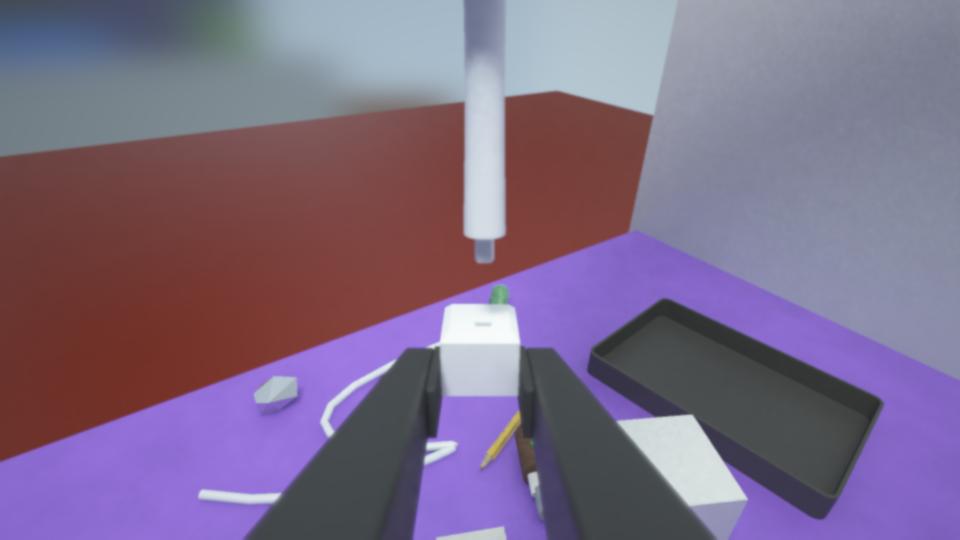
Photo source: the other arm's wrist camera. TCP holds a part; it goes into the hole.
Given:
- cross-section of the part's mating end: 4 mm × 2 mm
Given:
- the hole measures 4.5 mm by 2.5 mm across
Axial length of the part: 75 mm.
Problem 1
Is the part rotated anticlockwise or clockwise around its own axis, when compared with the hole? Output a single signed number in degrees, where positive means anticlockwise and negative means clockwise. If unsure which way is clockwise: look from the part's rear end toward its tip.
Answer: 1
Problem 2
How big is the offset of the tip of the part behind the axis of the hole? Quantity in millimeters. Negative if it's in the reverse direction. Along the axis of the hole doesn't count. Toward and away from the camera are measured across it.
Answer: -3
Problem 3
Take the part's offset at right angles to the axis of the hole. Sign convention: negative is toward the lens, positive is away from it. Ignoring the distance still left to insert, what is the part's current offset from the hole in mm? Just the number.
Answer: -3
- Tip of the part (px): (484, 261)
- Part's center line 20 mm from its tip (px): (484, 166)
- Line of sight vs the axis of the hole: 61°
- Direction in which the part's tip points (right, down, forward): [0.00, 0.92, 0.38]
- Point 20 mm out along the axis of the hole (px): (483, 242)
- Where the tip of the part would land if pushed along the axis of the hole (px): (484, 330)
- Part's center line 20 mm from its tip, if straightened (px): (484, 166)
